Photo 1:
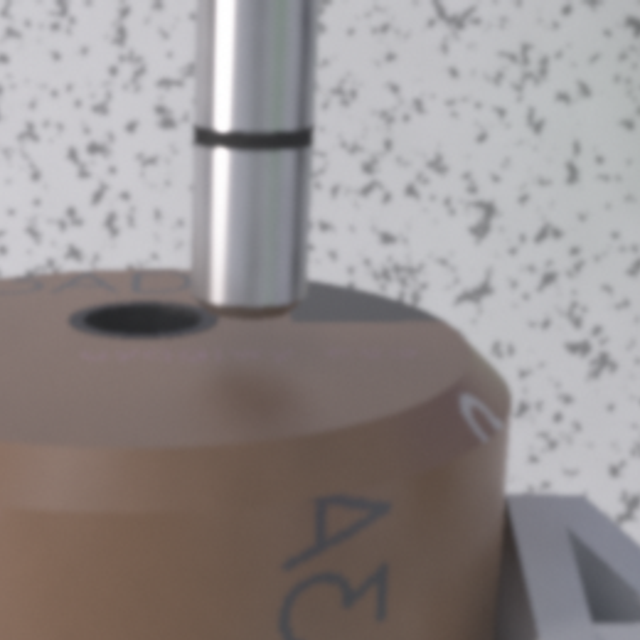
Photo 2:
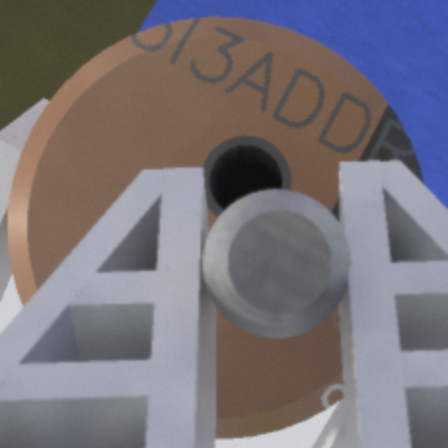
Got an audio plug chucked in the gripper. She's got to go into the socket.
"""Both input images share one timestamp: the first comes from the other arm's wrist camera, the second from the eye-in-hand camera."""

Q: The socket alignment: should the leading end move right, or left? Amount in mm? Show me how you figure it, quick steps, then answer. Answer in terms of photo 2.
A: Leading end at (266, 270), socket at (245, 181)
Gap along the axis ≈ 2.2 mm
Pushed straight in, it lands at (266, 270)
Its miss has a component of 20.6 px right
Scale that way ≈ 10.35 px/mm
Offset = 20.6 / 10.35 = 2.0 mm
Answer: Left, 2.0 mm
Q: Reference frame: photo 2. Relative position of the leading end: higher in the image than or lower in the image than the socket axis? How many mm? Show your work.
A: Leading end at (266, 270), socket at (245, 181)
Gap along the axis ≈ 2.2 mm
Pushed straight in, it lands at (266, 270)
Its miss has a component of 88.8 px down in the image
Scale that way ≈ 10.37 px/mm
Offset = 88.8 / 10.37 = 8.6 mm
Answer: Lower, 8.6 mm
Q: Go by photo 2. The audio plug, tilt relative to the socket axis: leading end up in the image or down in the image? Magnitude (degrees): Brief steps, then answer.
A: Leading end at (266, 270)
50 mm back along its center line: (279, 262)
If it were straight, that would be at (254, 280)
The difference has a component of 18.1 px up in the image
At about 16.16 px/mm, that's 18.1 / 16.16 = 1.1 mm
Its tail end leans asin(1.1 / 50) = 1° that way, so its leading end points down in the image
Answer: Down, 1°
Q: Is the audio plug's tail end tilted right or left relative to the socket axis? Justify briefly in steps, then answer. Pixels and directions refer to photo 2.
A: Leading end at (266, 270)
50 mm back along its center line: (279, 262)
If it were straight, that would be at (254, 280)
The difference has a component of 24.5 px right
At about 16.16 px/mm, that's 24.5 / 16.16 = 1.5 mm
Its tail end leans asin(1.5 / 50) = 2° that way, so its leading end points left
Answer: Right
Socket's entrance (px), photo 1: (143, 319)
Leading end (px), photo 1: (247, 310)
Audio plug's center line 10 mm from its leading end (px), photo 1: (254, 123)
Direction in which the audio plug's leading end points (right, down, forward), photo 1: [0.00, 0.93, 0.36]
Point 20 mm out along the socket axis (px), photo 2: (239, 170)
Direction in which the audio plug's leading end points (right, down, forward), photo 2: [-0.01, -0.01, 1.00]
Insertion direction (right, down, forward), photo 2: [0.02, -0.03, 1.00]
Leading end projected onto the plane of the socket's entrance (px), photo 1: (247, 349)
